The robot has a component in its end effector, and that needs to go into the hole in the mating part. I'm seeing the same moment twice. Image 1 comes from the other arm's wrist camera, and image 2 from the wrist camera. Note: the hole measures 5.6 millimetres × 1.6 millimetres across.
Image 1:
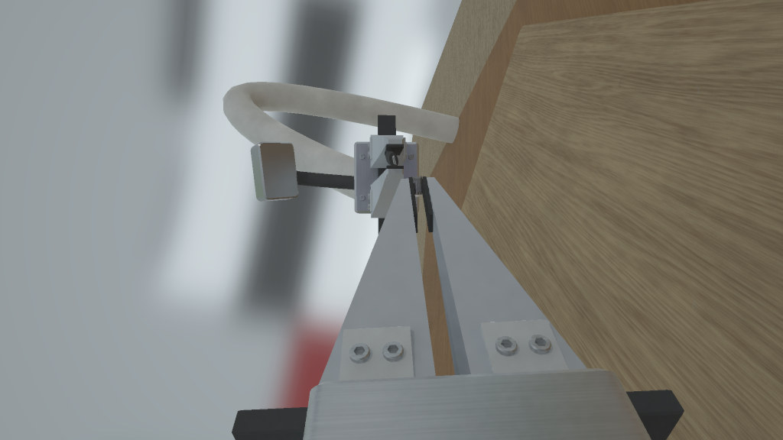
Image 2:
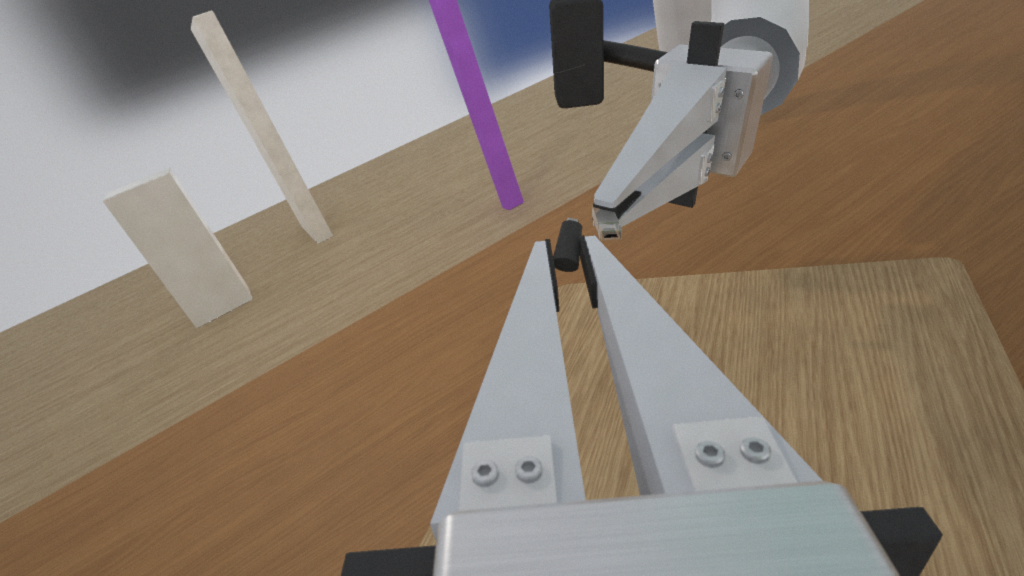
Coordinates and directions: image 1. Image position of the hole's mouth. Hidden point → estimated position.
(413,189)
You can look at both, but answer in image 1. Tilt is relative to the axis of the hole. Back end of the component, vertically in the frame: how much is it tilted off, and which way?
11°, up
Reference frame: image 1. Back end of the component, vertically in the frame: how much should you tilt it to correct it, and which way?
11°, down
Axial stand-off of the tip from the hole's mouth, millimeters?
1.0 mm
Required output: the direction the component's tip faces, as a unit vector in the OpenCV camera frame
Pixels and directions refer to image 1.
[0.07, 0.20, -0.98]
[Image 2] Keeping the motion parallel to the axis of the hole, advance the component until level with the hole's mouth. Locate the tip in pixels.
(572,218)
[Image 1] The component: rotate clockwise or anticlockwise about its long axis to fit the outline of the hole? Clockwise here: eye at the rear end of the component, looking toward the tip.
Anticlockwise
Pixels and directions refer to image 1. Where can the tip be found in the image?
(394,160)
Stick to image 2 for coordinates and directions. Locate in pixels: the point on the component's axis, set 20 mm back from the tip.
(568,245)
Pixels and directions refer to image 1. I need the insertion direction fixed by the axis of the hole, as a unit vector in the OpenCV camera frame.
[0.05, 0.01, -1.00]
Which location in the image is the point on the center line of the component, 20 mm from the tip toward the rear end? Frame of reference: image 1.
(391,158)
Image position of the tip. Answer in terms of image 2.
(573,219)
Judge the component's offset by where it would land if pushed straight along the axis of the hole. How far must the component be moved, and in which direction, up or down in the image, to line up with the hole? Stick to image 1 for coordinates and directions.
14.4 mm down
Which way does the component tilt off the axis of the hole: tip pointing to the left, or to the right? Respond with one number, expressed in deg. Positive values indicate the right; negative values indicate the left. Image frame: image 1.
+1
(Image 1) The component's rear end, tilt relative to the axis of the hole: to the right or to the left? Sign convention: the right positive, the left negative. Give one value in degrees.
-1
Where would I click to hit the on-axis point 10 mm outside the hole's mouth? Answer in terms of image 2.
(615,248)
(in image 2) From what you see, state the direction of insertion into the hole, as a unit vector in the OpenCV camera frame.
[-0.02, -0.56, 0.83]
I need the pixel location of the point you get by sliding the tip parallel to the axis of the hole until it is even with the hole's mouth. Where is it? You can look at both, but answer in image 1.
(394,160)
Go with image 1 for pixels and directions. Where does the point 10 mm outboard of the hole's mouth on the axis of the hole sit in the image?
(411,190)
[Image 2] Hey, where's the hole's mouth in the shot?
(611,235)
